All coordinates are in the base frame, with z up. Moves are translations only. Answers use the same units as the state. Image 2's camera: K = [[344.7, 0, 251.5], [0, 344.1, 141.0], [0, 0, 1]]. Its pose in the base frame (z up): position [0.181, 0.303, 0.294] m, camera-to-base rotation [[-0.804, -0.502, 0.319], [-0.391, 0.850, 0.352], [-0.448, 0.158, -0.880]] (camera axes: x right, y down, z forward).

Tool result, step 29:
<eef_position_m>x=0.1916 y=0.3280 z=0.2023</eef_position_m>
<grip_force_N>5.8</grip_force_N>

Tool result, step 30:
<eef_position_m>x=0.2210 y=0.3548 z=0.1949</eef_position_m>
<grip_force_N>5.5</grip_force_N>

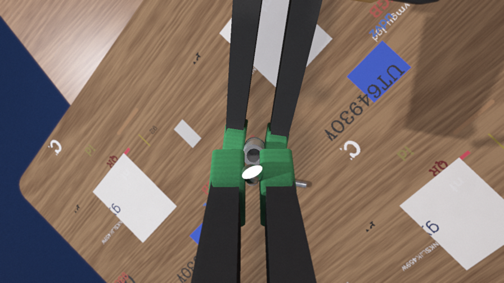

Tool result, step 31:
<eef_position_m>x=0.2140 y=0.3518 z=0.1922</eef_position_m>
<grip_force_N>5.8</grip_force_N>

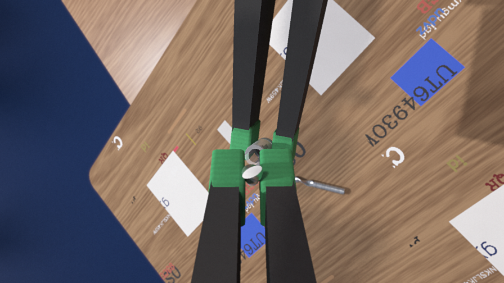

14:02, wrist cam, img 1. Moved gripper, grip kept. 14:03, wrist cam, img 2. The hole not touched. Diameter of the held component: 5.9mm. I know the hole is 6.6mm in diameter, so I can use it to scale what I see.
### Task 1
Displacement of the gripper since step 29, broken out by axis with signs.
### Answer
x=0.0224 y=0.0238 z=-0.0101

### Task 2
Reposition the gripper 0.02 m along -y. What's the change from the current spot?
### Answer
x=0.0000 y=-0.0200 z=0.0000
